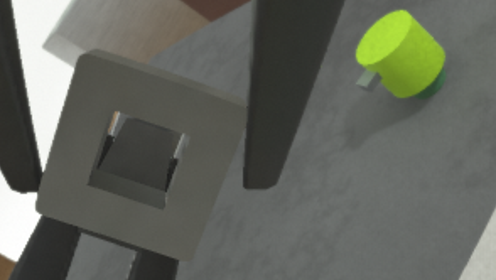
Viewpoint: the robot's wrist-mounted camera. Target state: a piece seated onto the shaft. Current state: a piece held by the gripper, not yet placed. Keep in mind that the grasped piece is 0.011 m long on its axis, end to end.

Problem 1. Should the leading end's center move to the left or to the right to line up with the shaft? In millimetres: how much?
Left, 0.1 mm

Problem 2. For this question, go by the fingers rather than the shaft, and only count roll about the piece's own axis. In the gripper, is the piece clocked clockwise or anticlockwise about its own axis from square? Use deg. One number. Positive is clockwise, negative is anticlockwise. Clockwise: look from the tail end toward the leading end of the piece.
20.3

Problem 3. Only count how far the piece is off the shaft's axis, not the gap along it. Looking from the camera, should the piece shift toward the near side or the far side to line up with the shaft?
Far side

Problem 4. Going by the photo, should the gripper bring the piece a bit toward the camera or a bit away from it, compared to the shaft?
A bit away from the camera, 14.5 mm.

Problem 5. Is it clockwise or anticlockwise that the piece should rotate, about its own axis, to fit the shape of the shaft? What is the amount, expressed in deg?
Clockwise, 1.0°
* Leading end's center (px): (143, 146)
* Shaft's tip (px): (120, 212)
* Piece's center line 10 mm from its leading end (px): (138, 159)
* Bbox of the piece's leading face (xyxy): [45, 46, 248, 242]
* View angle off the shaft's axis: 19.6°
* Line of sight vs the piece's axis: 13.6°
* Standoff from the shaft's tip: 1.1 mm
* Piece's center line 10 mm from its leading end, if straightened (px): (138, 159)
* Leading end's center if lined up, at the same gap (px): (119, 214)
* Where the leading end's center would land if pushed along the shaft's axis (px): (143, 145)
